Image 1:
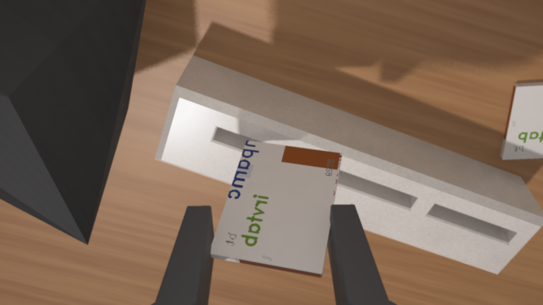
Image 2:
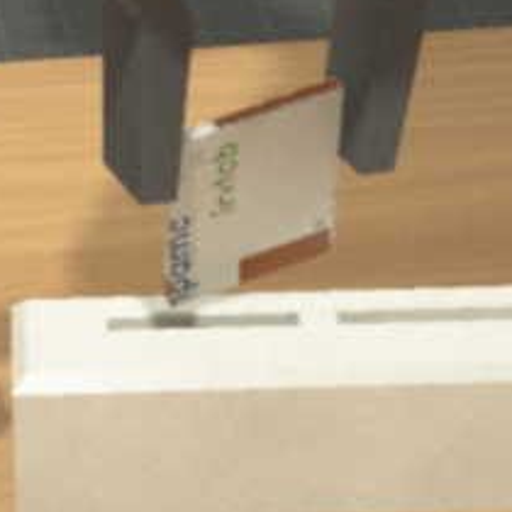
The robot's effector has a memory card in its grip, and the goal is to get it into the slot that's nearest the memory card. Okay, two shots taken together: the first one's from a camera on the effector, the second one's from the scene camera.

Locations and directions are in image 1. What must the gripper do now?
Swing the memory card's tail end 7° to the right and 20° nearer to the camera, pivoting on its leading end. Roll it 21° clockwise, as seen from its tail end. Move the memory card 8 mm to the left and 4 mm further from the camera. Then push it straight in.
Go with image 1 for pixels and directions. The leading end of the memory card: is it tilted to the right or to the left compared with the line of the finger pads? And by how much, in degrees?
Right, 13°
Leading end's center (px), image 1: (293, 148)
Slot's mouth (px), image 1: (262, 151)
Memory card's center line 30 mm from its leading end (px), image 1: (266, 256)
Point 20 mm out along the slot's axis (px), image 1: (255, 198)
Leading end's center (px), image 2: (249, 275)
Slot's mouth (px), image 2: (203, 319)
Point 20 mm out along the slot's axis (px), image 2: (206, 186)
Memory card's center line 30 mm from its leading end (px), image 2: (252, 121)
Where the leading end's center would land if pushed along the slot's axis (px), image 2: (248, 297)
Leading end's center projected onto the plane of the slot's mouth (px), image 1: (294, 141)
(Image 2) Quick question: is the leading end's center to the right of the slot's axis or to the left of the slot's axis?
Right
